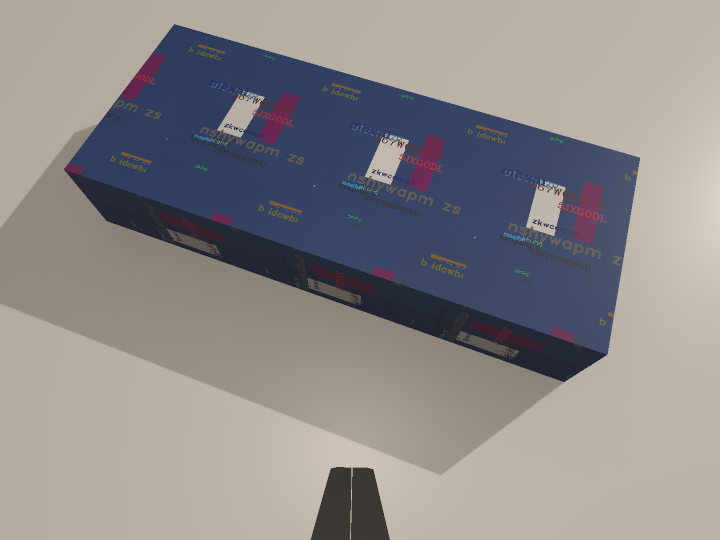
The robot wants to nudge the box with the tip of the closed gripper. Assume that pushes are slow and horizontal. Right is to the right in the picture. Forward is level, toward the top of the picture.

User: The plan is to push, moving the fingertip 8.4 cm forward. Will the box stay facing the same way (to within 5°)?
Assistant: Yes
